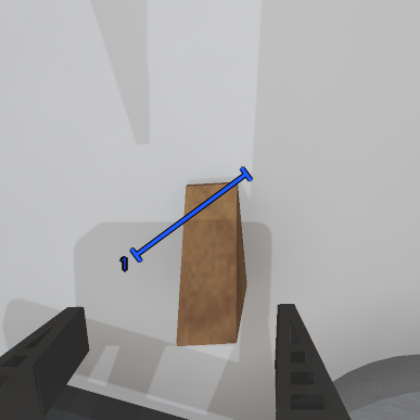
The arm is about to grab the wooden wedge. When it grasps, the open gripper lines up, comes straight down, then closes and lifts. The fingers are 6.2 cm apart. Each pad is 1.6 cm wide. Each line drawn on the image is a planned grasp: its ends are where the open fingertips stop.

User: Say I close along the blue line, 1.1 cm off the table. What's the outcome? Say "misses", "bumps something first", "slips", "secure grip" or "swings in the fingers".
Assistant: slips
